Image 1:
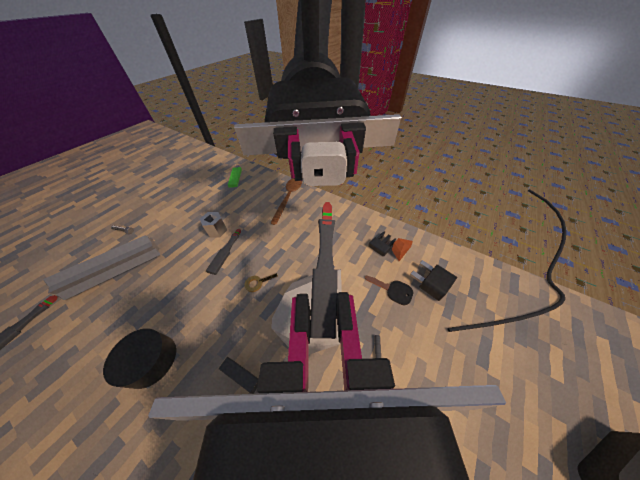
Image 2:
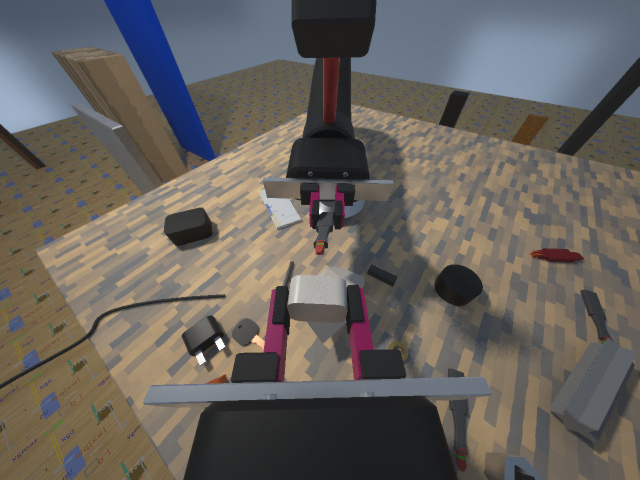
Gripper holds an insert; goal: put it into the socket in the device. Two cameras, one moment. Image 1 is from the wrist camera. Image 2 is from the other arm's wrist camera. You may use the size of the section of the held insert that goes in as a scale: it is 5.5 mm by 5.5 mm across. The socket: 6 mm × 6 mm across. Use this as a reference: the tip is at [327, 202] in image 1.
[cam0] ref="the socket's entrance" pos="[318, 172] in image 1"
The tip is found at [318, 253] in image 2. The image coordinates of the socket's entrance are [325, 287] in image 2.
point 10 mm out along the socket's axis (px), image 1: [318, 181]
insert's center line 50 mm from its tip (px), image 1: [324, 285]
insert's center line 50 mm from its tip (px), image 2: [325, 225]
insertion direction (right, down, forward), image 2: [-0.05, 0.76, -0.65]
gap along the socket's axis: 26 mm
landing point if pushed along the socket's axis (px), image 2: [316, 289]
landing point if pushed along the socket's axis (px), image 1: [325, 176]
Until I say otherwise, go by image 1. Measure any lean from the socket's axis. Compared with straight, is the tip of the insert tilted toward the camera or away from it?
The tip is tilted 23.2° toward the camera.
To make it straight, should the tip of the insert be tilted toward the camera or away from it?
The tip should be tilted 23.2° away from the camera.
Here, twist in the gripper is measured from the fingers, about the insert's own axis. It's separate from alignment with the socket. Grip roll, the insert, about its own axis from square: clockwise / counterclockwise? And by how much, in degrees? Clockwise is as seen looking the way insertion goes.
Hard to tell from this view: probably between 26.0° clockwise and 8.0° counterclockwise. A closer look or another angle would help.
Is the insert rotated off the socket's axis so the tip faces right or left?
right
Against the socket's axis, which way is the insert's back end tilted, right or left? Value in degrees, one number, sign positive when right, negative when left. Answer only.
-3.8
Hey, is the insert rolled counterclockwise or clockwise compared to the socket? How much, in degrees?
Unclear from this view: probably between 20.0° clockwise and 14.0° counterclockwise. A closer look or another angle would help.
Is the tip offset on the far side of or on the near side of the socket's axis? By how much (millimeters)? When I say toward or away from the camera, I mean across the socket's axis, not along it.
far side, 4 mm
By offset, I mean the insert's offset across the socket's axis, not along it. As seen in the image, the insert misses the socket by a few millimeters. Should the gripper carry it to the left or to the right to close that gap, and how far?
To the left, 5 mm
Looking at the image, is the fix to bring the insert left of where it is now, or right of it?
The fix is to bring it left.
